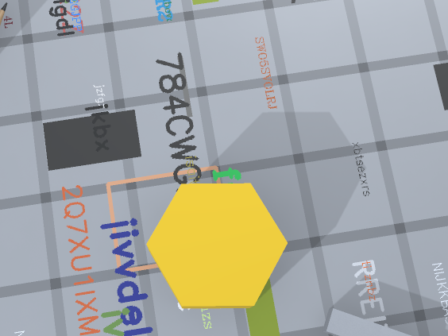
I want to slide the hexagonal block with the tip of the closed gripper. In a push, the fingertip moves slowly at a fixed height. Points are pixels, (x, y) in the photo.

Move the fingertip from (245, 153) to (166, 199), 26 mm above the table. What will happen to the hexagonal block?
It slides, and turns counterclockwise by about 20° (seen from above).
